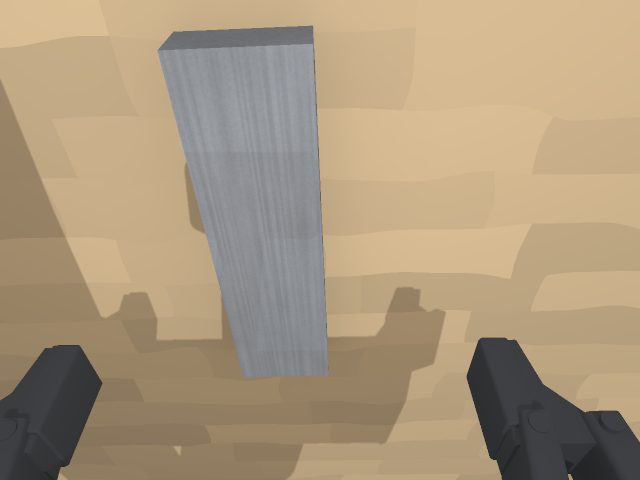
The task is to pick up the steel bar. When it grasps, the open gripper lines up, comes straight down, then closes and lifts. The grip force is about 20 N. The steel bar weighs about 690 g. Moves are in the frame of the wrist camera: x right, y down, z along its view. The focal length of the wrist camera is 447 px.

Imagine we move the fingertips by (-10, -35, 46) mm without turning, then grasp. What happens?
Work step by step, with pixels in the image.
Open fingertips: (129, 233) and (402, 228)
Their height above the table: 3 mm
Way in: clear.
The fingers overlap it by 13 mm from their tips.
Width at the pads: 38 mm
Once gripped, the pads press on it head-on.
Weight: about 690 g
Center of mass: (269, 245), 3 mm horizontally from the middle of where it's gripped
The pads can hold that.
Answer: It's held firmly, and lifts cleanly.
